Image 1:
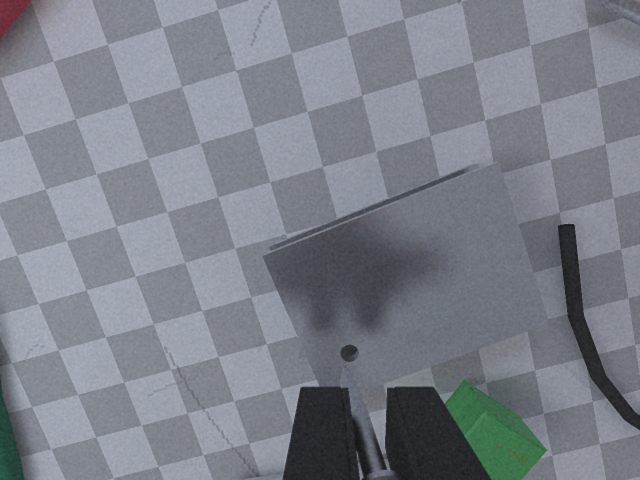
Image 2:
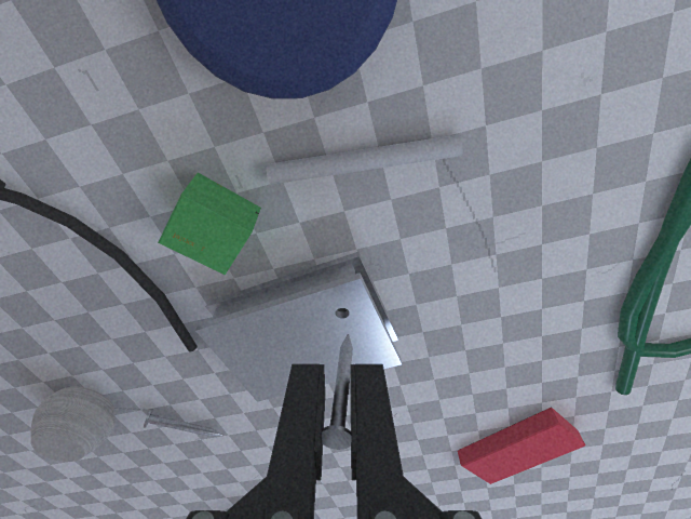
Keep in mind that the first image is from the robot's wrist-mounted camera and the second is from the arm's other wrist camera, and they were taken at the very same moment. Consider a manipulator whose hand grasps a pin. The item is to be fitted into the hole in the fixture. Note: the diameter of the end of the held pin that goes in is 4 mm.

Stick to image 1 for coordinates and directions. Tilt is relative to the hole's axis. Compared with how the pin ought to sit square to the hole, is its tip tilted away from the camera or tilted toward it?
Toward it
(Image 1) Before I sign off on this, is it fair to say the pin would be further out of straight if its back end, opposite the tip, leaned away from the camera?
Yes
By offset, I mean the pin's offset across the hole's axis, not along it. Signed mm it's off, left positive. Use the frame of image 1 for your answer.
1.8 mm
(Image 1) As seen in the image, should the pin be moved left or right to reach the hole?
Right
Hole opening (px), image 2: [342, 313]
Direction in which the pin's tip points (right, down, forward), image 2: [0.09, -0.56, 0.82]
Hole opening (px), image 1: [349, 353]
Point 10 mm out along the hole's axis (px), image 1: [352, 372]
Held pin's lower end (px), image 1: [344, 367]
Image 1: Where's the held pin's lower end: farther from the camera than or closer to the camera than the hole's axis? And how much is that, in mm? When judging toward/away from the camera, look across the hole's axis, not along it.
1.2 mm closer
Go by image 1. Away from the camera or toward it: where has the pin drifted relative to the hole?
Toward it
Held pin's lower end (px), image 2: [348, 334]
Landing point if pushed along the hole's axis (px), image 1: [342, 350]
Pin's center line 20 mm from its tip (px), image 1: [360, 423]
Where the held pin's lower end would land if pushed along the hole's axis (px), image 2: [347, 315]
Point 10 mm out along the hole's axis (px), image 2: [342, 334]
